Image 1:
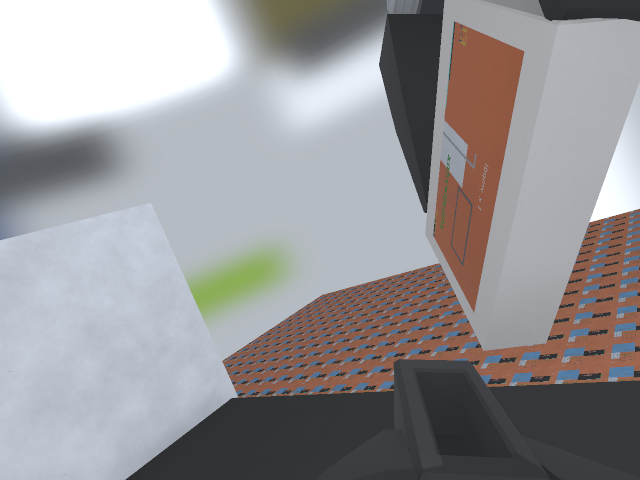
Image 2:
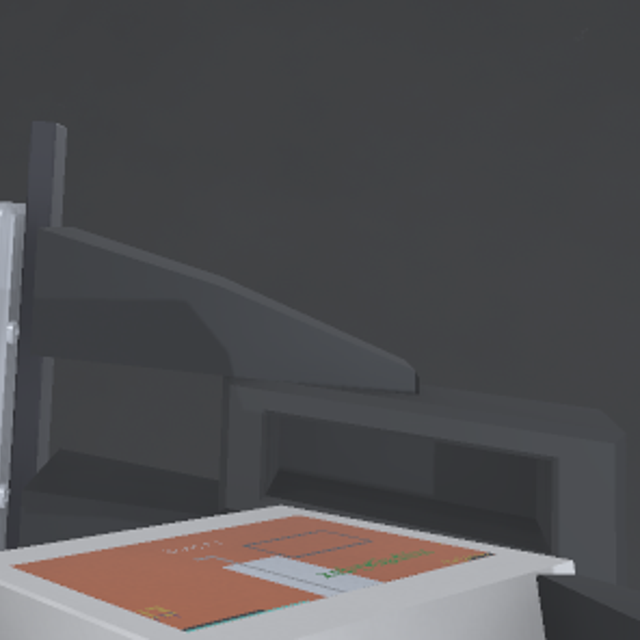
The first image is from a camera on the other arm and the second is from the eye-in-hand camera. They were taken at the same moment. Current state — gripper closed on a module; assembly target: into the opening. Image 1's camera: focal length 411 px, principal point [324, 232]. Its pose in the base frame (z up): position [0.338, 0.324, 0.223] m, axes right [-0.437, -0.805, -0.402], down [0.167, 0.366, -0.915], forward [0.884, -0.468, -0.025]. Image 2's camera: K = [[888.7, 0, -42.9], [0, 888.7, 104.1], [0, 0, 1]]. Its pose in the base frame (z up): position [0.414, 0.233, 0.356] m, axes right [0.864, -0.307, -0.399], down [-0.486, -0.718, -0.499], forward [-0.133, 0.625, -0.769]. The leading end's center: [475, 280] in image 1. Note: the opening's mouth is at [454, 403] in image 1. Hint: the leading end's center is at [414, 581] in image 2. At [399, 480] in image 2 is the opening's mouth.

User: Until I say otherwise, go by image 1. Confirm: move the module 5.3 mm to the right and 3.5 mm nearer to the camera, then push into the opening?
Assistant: No. That move goes the wrong way. Swing the module's tail end 7° to the left and 32° further from the camera, pivoting on its leading end. Turn it 9° clockwise, as seen from its tail end. Shift the module 5.3 mm to the left and 3.5 mm nearer to the camera. Then slide it straight in.

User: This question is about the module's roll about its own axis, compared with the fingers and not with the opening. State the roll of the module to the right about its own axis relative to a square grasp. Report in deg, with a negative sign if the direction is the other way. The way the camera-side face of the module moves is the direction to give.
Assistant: 1
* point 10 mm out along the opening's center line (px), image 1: [454, 366]
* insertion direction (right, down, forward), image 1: [0.02, 1.00, 0.05]
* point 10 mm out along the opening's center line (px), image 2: [399, 495]
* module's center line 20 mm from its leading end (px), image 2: [328, 603]
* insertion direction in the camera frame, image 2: [0.45, 0.12, 0.89]
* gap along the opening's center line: 33.1 mm
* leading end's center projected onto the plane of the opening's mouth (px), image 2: [413, 516]
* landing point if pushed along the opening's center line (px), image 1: [474, 400]
